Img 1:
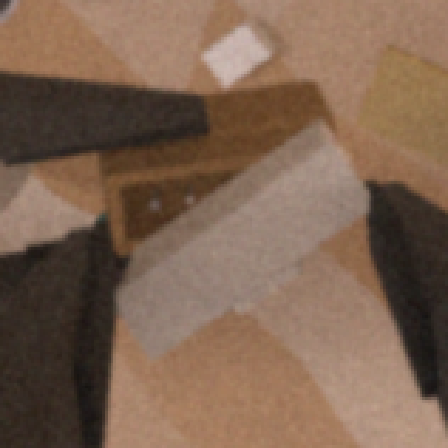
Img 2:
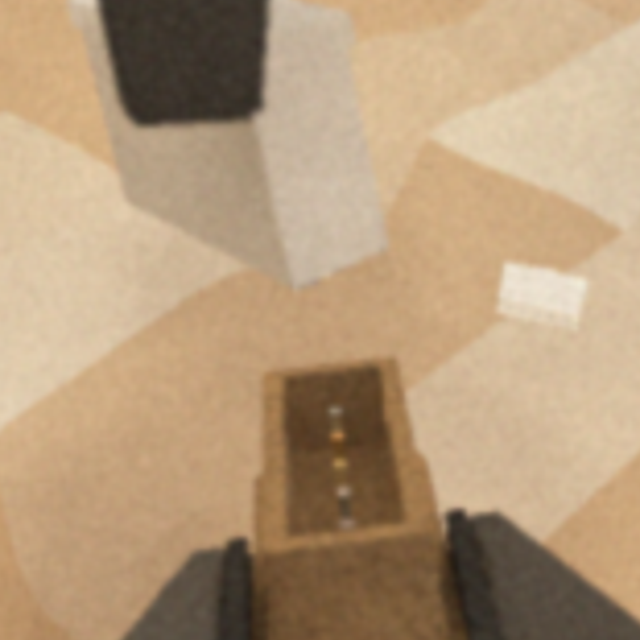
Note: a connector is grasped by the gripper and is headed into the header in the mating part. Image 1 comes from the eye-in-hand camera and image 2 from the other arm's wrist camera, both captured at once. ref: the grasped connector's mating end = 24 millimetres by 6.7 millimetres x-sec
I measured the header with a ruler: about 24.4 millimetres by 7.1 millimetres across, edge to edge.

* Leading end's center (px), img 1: [246, 207]
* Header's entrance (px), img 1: [224, 199]
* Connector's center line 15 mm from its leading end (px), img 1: [241, 251]
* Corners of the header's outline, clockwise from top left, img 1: [118, 186], [322, 156], [329, 213], [126, 243]
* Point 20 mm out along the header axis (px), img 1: [232, 271]
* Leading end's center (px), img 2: [248, 227]
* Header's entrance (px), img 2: [338, 441]
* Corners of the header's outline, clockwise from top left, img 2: [281, 376], [379, 364], [407, 522], [286, 538]
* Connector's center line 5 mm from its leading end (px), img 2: [231, 155]
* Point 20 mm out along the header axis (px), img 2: [307, 146]
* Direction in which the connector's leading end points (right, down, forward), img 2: [0.18, 0.94, 0.27]
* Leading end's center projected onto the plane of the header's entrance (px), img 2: [271, 435]
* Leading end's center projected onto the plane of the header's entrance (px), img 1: [239, 162]
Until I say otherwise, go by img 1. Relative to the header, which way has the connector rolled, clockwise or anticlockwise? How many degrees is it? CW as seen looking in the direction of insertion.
Anticlockwise, 28°
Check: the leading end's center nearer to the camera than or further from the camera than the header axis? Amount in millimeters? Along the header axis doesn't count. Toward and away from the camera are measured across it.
Nearer, 4.3 mm
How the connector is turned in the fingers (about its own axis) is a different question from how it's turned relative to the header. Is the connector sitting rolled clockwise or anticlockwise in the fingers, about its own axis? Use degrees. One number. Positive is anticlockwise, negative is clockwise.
28
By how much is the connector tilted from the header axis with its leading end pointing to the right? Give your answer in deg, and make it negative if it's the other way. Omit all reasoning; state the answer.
4
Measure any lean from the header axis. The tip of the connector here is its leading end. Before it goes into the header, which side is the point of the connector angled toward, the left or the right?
It's angled toward the right.
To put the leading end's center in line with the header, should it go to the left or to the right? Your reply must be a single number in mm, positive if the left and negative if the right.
2.3
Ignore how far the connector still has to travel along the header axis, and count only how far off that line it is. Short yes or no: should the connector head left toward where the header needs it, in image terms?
Yes
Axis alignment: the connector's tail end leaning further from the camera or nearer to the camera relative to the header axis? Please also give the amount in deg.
Nearer, 6°
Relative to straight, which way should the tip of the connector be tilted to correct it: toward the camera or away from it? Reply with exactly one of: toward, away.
toward
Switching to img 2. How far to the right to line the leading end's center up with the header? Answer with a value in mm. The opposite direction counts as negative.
4.3
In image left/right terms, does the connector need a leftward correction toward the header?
No
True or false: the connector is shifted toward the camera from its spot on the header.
False
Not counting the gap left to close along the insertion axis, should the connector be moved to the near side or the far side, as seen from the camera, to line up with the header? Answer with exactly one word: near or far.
near
